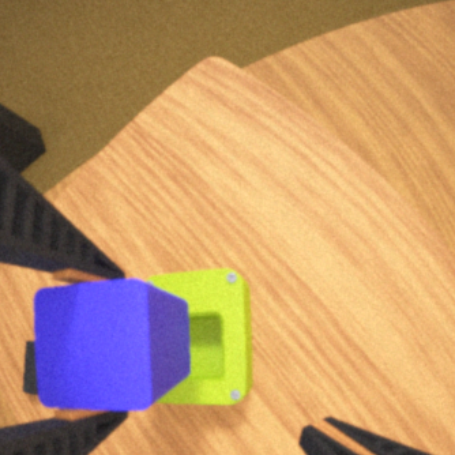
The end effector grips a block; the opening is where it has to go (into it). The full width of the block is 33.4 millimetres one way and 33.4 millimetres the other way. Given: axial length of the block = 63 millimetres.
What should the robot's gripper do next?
Tilt the block's back end 2 deg toward the top of the picture and 9 deg further from the camera, pivoting on its tip. Move the block 4.5 mm toward the bottom of the picture and 3.1 mm nearer to the camera. Then push it straight in.
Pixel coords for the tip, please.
(151, 339)
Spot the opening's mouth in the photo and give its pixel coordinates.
(189, 348)
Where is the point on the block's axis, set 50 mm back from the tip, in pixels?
(105, 344)
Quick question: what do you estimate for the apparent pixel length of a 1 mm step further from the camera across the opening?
1.8
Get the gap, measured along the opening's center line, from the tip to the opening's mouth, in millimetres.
42.0 mm
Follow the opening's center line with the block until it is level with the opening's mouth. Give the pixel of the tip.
(184, 339)
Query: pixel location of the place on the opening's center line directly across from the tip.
(157, 349)
